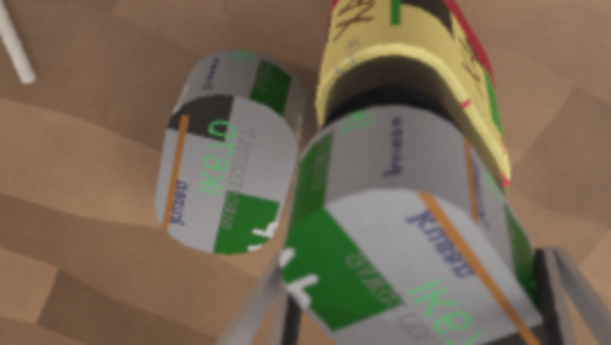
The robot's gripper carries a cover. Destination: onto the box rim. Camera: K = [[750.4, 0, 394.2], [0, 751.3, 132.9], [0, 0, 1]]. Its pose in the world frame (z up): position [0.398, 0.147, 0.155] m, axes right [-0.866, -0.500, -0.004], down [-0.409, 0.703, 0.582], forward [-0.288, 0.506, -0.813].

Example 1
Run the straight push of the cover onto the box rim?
Yes. It's lined up and straight, so slide it straight on.

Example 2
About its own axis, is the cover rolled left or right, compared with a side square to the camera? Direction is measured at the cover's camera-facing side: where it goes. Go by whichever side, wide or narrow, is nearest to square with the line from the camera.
left

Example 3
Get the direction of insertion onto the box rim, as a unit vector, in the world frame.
[0.00, 0.00, -1.00]

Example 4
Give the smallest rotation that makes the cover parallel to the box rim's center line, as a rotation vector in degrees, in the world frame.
[0, 0, 0]

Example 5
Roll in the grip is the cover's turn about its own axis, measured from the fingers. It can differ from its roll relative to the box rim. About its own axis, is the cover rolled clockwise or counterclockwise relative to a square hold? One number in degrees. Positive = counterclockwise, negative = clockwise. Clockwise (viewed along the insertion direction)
28.3
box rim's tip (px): [417, 181]
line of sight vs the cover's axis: 42.3°
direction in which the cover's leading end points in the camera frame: [0.01, -0.58, 0.81]
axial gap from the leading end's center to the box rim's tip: 1.03 cm
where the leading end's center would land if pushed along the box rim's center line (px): [417, 181]
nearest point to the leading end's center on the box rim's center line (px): [418, 220]
